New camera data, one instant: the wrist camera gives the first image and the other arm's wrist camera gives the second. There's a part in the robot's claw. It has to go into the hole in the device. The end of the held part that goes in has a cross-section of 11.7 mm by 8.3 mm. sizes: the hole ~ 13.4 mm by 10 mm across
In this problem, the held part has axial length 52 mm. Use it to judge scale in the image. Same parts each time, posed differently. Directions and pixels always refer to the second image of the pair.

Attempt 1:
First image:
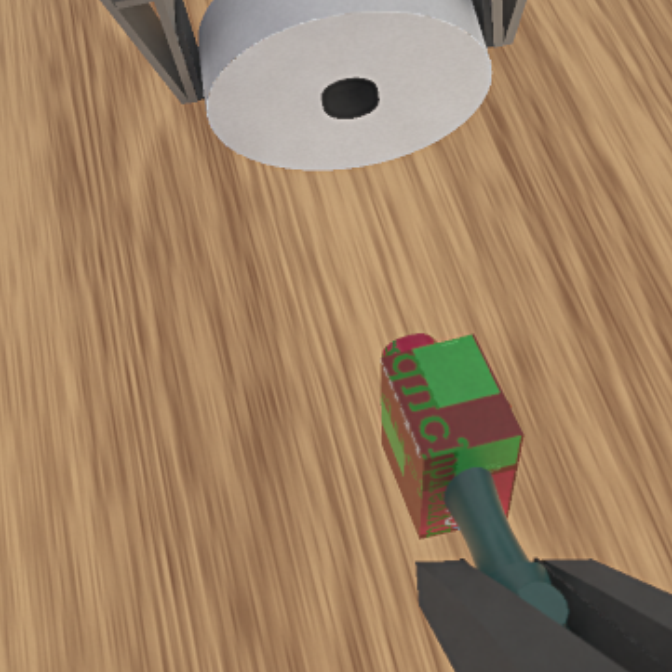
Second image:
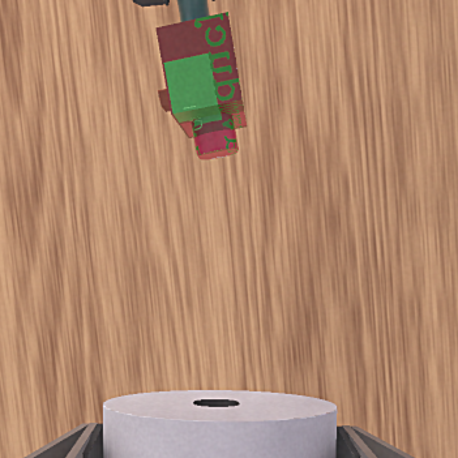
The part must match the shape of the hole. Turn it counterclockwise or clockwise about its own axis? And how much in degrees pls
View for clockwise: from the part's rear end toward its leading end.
Counterclockwise, 6°
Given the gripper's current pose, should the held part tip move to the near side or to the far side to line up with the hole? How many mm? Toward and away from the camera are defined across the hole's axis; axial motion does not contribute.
Far side, 7.3 mm
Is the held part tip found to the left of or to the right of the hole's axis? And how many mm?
Left, 0.2 mm
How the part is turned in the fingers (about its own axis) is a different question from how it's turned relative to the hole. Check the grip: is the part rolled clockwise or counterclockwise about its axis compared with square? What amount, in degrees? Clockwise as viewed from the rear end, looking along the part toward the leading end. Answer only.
Counterclockwise, 9°
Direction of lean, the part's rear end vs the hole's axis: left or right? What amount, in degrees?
Left, 11°
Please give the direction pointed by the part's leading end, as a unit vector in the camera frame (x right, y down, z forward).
[0.18, 0.97, 0.16]
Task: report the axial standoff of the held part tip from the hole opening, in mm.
51.0 mm

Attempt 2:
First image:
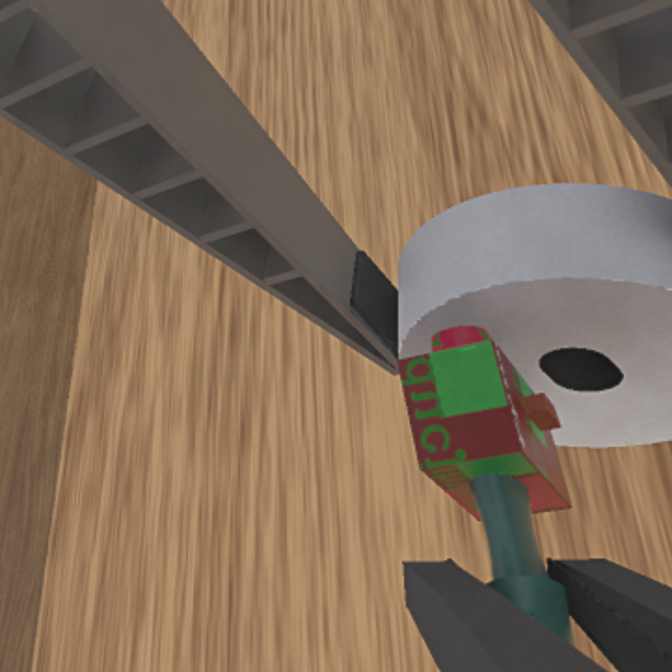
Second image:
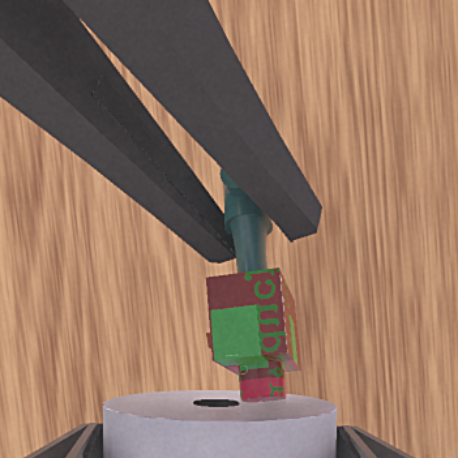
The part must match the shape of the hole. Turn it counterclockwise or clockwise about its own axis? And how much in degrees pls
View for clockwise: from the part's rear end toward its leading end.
Counterclockwise, 12°
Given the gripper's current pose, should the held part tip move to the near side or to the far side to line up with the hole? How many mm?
Far side, 18.1 mm
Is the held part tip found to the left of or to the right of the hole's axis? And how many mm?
Right, 9.6 mm
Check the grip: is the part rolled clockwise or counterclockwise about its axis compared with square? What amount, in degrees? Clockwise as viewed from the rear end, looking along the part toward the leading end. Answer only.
Counterclockwise, 28°
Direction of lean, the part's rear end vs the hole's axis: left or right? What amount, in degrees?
Left, 6°
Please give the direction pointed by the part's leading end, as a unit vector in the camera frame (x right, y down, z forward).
[0.08, 0.99, -0.13]
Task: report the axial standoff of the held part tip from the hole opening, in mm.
3.1 mm
